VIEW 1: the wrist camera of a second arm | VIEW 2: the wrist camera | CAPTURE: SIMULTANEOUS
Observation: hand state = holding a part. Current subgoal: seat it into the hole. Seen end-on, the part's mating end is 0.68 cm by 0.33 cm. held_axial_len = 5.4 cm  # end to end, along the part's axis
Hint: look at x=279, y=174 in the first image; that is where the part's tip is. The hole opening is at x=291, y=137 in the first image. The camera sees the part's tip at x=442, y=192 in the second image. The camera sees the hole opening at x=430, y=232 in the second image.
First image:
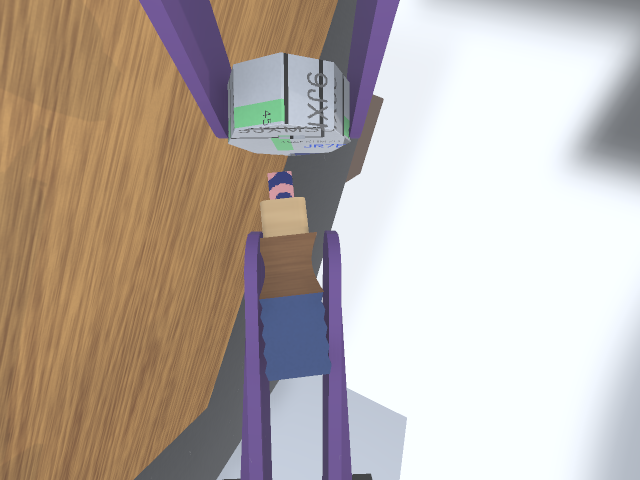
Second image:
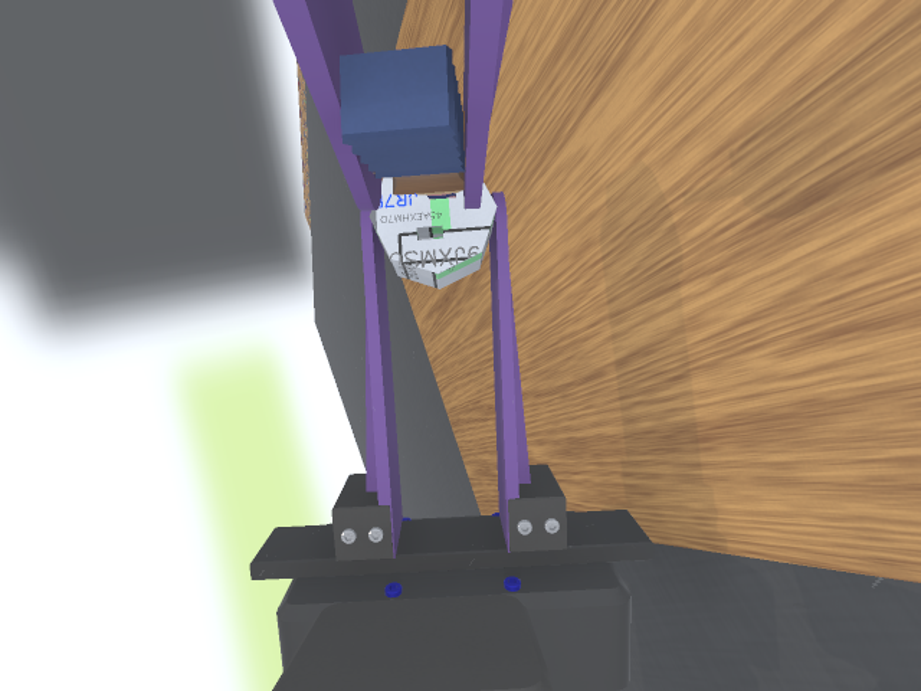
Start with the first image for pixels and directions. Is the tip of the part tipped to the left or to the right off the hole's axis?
Left
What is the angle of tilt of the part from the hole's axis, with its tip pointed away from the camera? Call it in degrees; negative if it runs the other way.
12.3
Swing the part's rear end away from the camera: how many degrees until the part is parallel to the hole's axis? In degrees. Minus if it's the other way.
12.3
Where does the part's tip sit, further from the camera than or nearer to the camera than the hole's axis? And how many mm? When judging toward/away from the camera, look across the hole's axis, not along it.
7 mm further
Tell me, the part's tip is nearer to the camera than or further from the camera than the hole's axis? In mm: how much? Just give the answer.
7 mm further
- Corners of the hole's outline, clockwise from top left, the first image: x=277, y=135, x=304, y=135, x=305, y=138, x=279, y=139
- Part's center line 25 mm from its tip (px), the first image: x=288, y=260
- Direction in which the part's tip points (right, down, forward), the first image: [-0.11, -0.98, 0.16]
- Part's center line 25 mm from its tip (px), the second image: x=426, y=160
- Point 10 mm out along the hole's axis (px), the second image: x=427, y=217
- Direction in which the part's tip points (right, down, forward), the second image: [0.11, -0.07, 0.99]
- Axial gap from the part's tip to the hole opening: 8 mm
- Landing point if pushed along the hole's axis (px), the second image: x=443, y=206
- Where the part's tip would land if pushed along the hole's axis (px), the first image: x=279, y=144
